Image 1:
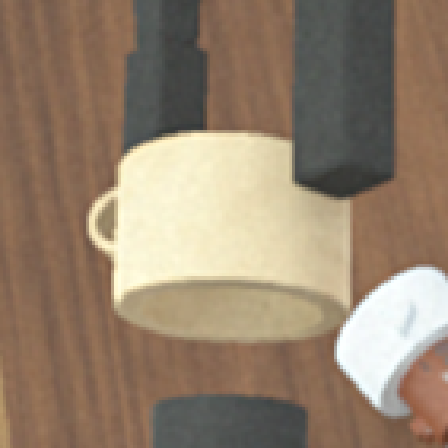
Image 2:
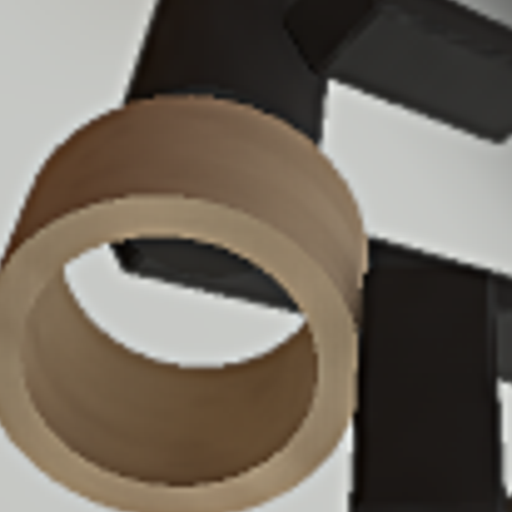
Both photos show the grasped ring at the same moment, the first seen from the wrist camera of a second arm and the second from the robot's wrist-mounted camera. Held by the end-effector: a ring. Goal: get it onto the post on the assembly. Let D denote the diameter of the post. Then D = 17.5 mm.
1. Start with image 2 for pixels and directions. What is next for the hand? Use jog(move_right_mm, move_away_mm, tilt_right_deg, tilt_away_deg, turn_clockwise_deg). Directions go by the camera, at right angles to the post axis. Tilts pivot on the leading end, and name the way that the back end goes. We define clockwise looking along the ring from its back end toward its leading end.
jog(0.0, 0.0, 0, 0, 0)
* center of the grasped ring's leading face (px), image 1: (232, 313)
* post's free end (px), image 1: (230, 410)
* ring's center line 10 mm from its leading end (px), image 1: (234, 229)
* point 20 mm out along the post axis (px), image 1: (234, 239)
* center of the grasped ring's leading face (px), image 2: (194, 252)
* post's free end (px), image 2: (209, 184)
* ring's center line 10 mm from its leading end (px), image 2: (179, 321)
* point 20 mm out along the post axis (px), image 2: (181, 312)
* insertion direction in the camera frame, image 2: [0.01, -0.48, 0.88]
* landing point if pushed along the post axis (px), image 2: (209, 184)
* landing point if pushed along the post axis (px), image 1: (230, 410)
